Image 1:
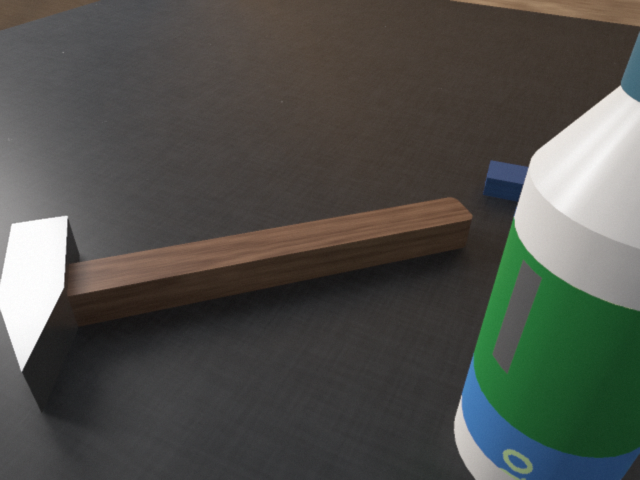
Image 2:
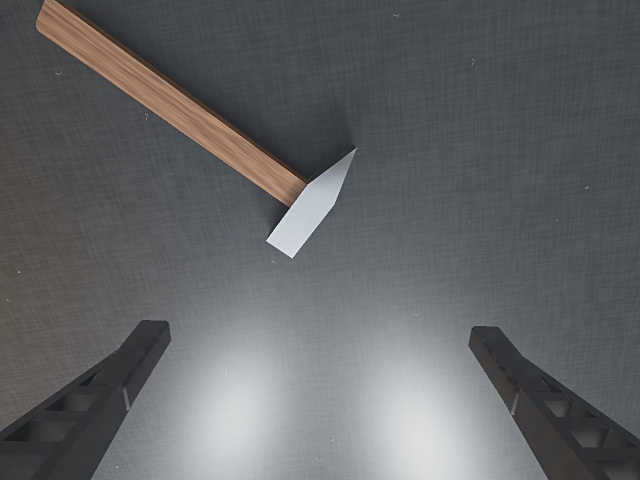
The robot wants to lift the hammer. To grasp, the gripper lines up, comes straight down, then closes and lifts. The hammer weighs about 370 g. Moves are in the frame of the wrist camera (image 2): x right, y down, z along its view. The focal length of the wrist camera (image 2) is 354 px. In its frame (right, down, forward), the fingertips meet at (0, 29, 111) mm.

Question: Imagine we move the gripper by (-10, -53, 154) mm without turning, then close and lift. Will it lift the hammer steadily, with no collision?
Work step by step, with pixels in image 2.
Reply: Open fingertips: (243, 207) and (369, 210)
Their height above the table: 14 mm
Way in: clear.
The fingers overlap it by 10 mm from their tips.
Width at the pads: 33 mm
Once gripped, the pads press on it about 30° from head-on.
Weight: about 370 g
Center of mass: (295, 196), 12 mm horizontally from the middle of where it's gripped
The pads can hold that.
Answer: Yes.

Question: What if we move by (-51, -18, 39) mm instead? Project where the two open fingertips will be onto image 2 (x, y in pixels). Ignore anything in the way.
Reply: (89, 263) and (311, 268)

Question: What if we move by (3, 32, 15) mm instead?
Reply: (196, 409) and (458, 412)

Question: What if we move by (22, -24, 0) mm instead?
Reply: (239, 253) and (537, 259)

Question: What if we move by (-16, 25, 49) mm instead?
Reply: (180, 357) and (387, 360)
